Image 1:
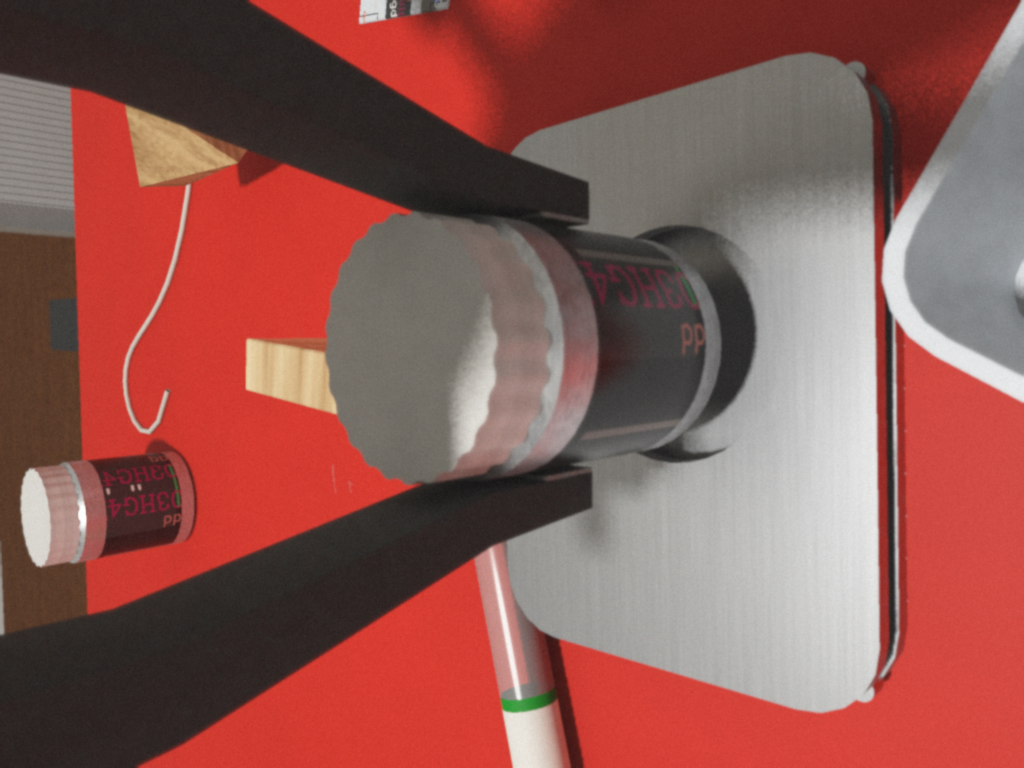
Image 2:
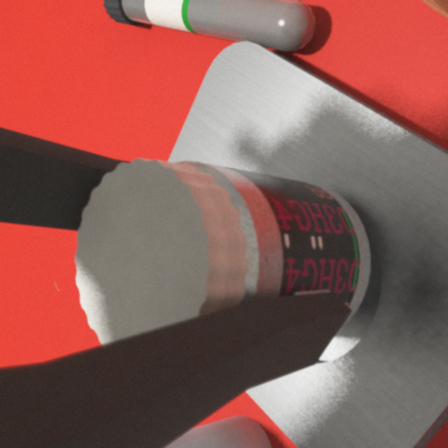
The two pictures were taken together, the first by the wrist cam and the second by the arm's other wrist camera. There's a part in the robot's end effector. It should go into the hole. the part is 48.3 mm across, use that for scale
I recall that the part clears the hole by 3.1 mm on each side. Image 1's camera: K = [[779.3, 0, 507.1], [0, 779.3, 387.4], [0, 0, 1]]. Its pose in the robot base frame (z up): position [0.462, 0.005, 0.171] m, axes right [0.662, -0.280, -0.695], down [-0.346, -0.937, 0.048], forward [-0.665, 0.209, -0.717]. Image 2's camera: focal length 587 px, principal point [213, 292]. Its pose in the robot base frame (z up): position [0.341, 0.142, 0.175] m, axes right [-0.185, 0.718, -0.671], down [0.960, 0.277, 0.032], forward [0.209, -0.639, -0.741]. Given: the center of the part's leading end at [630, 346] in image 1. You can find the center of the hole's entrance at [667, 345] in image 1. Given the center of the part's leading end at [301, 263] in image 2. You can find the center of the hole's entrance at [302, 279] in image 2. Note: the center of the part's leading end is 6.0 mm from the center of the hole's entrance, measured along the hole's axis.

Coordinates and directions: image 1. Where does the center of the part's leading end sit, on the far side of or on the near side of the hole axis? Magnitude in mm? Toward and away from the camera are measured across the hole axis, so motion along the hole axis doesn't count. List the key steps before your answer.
Image 1: leading end at [630, 346], hole at [667, 345]
Image 2: leading end at [301, 263], hole at [302, 279]
Let g be the gap along the axis, d the offset away from image 1's camera, and s the offset downward in image 1
s ≈ 0.1 mm
In image 1 it looks 8.5 mm out along the axis: 0.54 g + 0.84 d = 8.5
In image 2 it looks 0.1 mm out along the axis: 0.55 g - 0.52 d + 0.65 s = 0.1
Solving: g = 6.0 mm, d = 6.3 mm
Final answer: 6.3 mm to the far side
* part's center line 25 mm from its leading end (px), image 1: [559, 347]
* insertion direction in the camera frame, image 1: [0.69, -0.05, 0.72]
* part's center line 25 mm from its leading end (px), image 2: [250, 262]
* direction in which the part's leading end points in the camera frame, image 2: [0.67, -0.03, 0.74]
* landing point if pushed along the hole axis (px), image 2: [312, 263]
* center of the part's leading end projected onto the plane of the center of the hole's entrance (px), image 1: [644, 345]

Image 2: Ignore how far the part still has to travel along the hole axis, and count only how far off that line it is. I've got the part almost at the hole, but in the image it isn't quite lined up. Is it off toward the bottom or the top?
top

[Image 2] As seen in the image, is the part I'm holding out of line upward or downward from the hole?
upward
